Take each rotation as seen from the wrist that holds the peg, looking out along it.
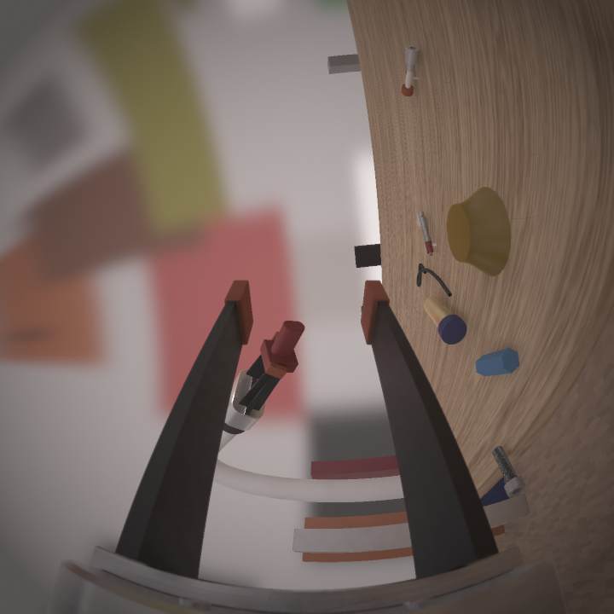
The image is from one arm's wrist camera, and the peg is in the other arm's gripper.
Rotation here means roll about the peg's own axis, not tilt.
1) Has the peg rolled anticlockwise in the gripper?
No
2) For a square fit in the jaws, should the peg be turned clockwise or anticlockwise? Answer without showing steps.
Anticlockwise
